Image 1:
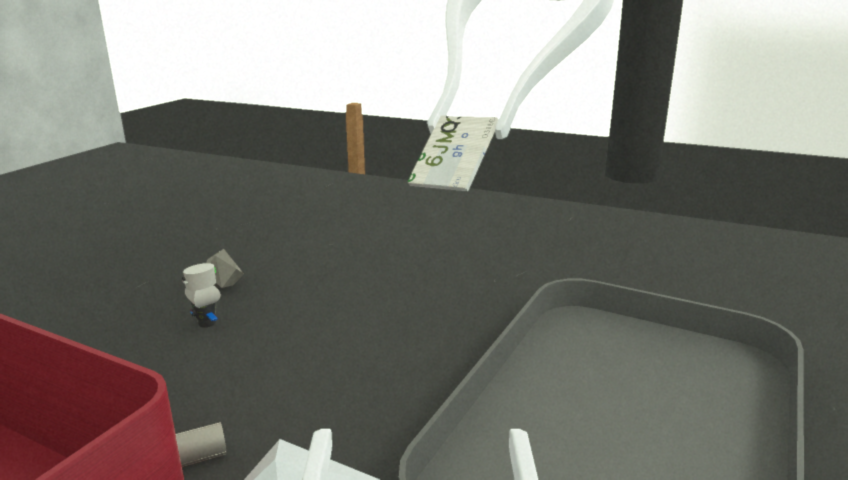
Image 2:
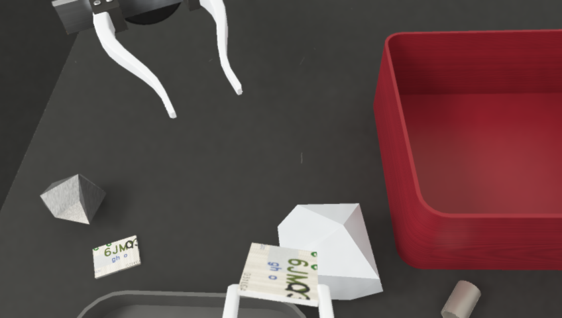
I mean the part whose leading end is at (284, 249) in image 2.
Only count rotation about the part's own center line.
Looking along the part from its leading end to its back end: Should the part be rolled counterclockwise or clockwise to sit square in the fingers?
clockwise
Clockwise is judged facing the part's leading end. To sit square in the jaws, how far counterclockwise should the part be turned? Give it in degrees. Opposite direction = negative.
-7
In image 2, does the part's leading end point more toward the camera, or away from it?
away
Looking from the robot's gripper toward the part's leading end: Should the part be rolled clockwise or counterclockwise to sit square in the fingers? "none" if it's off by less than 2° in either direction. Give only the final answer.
counterclockwise
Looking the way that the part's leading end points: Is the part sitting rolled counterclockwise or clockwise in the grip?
clockwise
